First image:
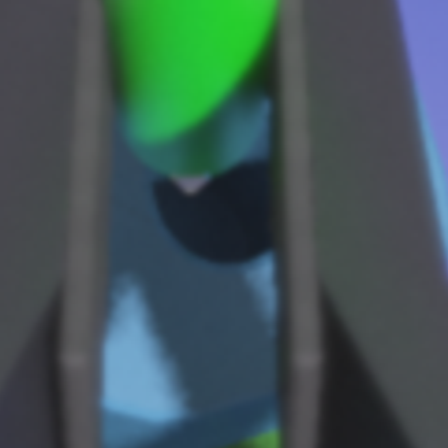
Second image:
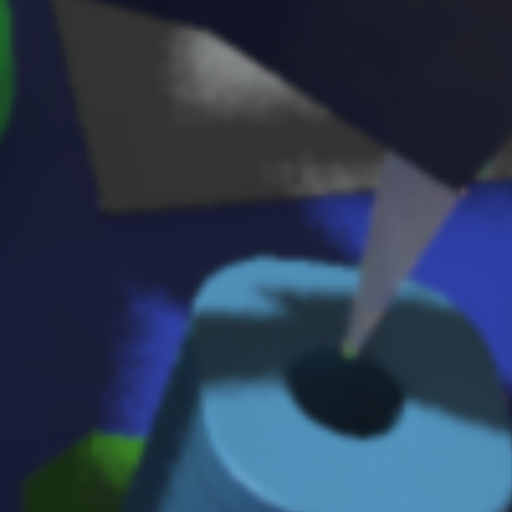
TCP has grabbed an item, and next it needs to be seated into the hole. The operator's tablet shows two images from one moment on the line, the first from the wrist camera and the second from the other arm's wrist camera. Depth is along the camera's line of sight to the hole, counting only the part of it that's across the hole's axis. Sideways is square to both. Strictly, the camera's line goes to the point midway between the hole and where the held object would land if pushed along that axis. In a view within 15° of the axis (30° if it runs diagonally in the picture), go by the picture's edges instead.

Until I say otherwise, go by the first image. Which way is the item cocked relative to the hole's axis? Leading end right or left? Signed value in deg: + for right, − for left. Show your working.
Leading end at [190, 186]
30 mm back along its center line: [190, 61]
If it were straight, that would be at [261, 66]
The difference has a component of 62.9 px left
At about 17.29 px/mm, that's 62.9 / 17.29 = 3.6 mm
Its back end leans asin(3.6 / 30) = 7° that way, so its leading end points right
Answer: 7

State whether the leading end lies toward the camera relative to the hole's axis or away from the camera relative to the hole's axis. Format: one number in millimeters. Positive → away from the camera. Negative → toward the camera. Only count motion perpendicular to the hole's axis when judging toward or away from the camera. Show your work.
The first image: leading end at [190, 186], hole at [228, 178]
The second image: leading end at [348, 354], hole at [349, 387]
Let g be the gap along the axis, d the offset away from the first image's camera, and s the offset to the right in the first image
s ≈ -2.0 mm
In the first image it looks -2.0 mm out along the axis: 0.27 g + 0.96 d + 0.02 s = -2.0
In the second image it looks 2.7 mm out along the axis: 0.74 g - 0.29 d - 0.6 s = 2.7
Solving: g = 1.1 mm, d = -2.4 mm
Answer: -2.4

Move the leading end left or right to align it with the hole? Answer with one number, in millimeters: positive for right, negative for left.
2.0

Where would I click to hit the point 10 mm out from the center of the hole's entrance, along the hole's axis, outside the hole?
[251, 143]

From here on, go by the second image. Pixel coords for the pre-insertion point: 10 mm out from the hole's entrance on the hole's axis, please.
[384, 307]

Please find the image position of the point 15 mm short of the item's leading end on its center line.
[406, 216]

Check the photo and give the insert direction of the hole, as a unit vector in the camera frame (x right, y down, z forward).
[-0.28, 0.60, 0.75]

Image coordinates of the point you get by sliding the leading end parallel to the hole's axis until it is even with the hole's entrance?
[344, 363]

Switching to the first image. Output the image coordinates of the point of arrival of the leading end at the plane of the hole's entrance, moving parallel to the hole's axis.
[188, 189]
